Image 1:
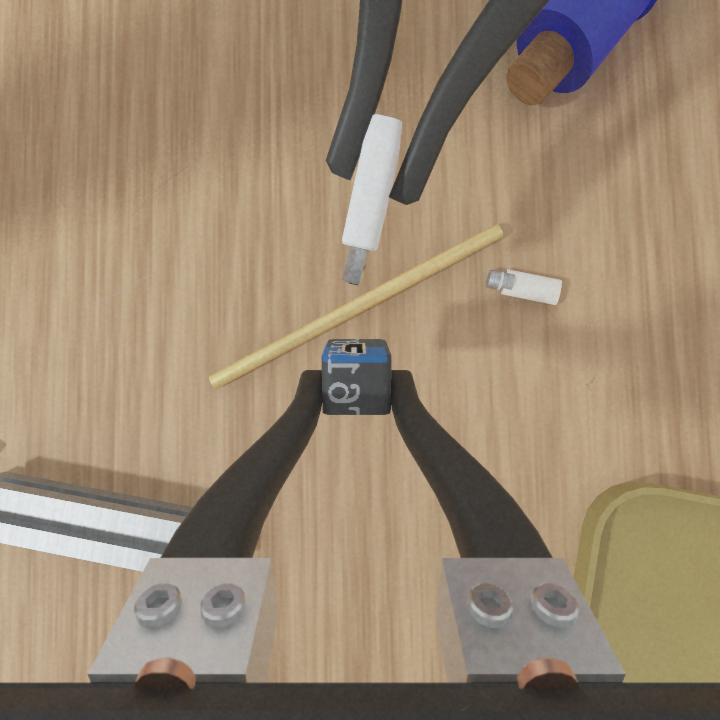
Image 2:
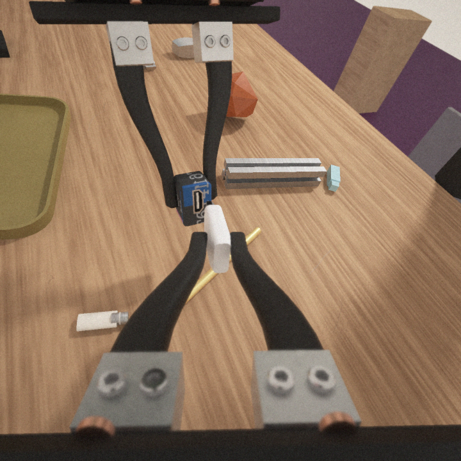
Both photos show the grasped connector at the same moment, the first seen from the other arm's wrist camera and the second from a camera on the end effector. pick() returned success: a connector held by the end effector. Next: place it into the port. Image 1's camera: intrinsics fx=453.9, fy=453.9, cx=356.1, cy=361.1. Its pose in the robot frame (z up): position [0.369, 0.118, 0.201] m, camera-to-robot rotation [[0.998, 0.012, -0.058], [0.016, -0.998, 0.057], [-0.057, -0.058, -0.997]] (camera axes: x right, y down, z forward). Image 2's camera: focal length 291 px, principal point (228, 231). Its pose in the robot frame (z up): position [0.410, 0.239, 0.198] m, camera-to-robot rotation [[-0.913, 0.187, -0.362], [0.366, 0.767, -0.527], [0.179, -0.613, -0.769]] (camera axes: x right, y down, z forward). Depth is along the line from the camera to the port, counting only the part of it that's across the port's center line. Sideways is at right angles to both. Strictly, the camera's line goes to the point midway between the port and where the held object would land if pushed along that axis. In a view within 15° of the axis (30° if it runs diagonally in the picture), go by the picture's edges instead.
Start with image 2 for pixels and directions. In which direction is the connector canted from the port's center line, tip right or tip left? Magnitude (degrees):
10.4 deg right
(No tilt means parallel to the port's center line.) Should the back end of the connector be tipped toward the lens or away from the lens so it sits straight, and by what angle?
Away from the lens, 8.5°
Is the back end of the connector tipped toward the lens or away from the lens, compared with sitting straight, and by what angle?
Toward the lens, 8.5°
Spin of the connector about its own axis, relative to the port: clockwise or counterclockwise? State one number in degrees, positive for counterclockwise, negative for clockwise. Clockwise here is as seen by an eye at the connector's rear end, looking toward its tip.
-4.2
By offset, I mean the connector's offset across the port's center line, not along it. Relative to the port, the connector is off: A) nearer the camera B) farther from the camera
A
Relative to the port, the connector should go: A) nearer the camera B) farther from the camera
B
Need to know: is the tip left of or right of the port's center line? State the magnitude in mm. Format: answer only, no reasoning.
2 mm right
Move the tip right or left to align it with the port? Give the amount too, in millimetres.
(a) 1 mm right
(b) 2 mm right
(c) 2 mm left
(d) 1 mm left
c
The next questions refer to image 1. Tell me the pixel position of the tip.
(352, 281)
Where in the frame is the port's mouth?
(353, 348)
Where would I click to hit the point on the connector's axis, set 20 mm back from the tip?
(370, 203)
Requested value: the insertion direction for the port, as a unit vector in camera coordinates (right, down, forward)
[0.00, 0.98, 0.21]
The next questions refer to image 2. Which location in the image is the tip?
(209, 212)
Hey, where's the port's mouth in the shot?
(198, 201)
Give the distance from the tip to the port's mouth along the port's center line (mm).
18
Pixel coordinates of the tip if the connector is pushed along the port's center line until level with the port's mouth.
(198, 195)
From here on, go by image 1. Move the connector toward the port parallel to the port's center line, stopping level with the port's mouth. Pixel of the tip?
(352, 350)
